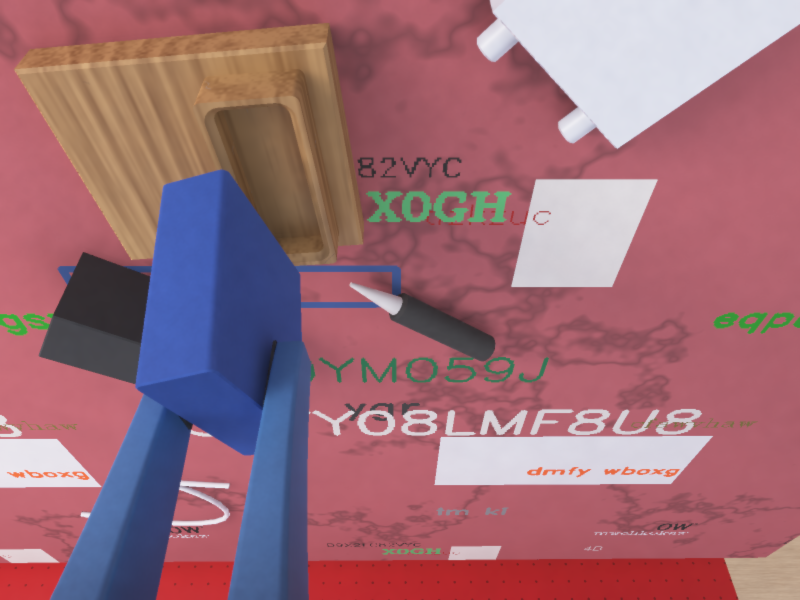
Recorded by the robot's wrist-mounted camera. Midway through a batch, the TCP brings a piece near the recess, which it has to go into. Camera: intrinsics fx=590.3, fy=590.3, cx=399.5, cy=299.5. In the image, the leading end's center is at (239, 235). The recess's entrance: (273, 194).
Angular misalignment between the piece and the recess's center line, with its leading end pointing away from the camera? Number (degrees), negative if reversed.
-5

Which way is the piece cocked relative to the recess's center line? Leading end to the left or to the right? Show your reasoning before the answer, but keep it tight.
Leading end at (239, 235)
50 mm back along its center line: (232, 399)
If it were straight, that would be at (202, 387)
The difference has a component of 31.5 px to the right
At about 4.45 px/mm, that's 31.5 / 4.45 = 7.1 mm
Its rear end leans asin(7.1 / 50) = 8° that way, so its leading end points to the left
Answer: Left

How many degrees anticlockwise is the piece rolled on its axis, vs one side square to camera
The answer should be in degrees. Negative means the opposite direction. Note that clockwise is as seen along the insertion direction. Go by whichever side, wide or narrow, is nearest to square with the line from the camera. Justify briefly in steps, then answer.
Across its leading end, its midline runs from (211, 242) to (267, 228)
Square to the camera, that would run from (207, 233) to (270, 237)
So it's rolled about 28° anticlockwise
Answer: +28

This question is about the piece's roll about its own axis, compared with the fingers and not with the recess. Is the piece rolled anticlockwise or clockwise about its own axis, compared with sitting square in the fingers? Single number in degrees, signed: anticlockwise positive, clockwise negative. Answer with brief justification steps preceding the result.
Across its leading end, its midline runs from (211, 242) to (267, 228)
Square in the fingers, that would run from (209, 239) to (269, 231)
So it's rolled about 9° anticlockwise
Answer: +9

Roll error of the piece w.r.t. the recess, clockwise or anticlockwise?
Anticlockwise

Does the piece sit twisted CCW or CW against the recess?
It sits twisted 9° CCW.

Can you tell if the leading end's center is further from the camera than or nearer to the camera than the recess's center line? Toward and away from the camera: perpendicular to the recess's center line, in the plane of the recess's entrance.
Further

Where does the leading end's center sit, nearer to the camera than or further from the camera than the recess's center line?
Further

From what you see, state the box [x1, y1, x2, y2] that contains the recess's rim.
[209, 109, 324, 260]

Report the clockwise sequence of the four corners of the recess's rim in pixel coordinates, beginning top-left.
(209, 115), (286, 109), (324, 256), (263, 260)

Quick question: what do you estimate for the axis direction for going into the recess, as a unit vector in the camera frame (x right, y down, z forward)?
[-0.01, -0.76, 0.65]

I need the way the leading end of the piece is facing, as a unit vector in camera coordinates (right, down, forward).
[-0.11, -0.84, 0.53]

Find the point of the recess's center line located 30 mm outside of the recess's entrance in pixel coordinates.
(258, 271)

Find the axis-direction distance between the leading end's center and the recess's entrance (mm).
8.8

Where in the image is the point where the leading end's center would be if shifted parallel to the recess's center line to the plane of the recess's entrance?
(244, 214)

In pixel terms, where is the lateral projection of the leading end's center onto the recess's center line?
(269, 214)
